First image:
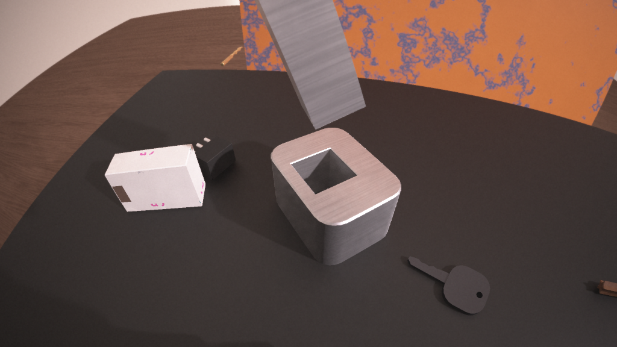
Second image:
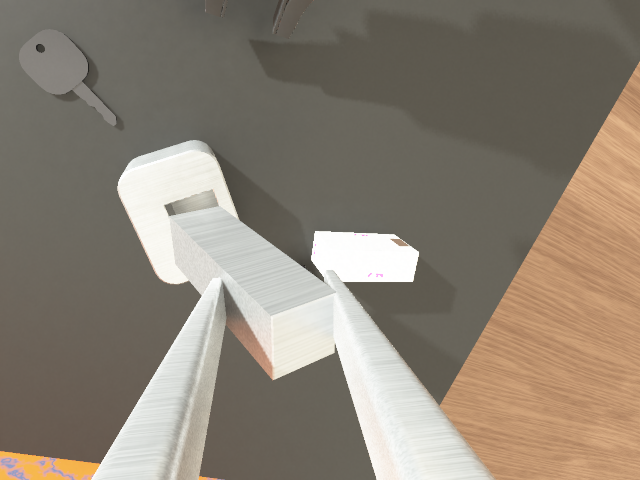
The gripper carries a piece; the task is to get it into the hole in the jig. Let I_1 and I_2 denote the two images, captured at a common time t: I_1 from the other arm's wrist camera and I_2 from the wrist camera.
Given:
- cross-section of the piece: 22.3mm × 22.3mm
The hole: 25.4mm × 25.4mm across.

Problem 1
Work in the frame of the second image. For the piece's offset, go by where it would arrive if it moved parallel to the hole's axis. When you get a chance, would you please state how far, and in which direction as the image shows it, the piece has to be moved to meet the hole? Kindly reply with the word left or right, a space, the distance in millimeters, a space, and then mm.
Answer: right 1 mm
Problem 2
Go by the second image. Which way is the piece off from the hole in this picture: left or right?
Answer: left
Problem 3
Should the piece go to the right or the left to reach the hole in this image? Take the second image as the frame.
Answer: The right
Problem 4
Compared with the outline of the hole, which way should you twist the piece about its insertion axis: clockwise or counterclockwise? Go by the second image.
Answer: Twist it counterclockwise.
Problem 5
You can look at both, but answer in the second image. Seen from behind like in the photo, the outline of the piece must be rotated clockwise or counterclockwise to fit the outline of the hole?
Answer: counterclockwise
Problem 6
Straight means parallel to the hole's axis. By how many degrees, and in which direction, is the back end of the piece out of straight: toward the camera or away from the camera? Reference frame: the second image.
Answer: 6°, away from the camera
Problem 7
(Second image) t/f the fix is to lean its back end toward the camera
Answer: true
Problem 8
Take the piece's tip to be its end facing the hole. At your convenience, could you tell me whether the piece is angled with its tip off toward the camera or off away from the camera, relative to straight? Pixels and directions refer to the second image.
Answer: Toward
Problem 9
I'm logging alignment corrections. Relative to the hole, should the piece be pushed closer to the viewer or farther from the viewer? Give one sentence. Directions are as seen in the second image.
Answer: It should be pushed farther from the viewer.
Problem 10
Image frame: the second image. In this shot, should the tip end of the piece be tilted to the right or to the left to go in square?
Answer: It should be tilted to the right.
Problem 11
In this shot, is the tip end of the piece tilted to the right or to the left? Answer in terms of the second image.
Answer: It's tilted to the left.
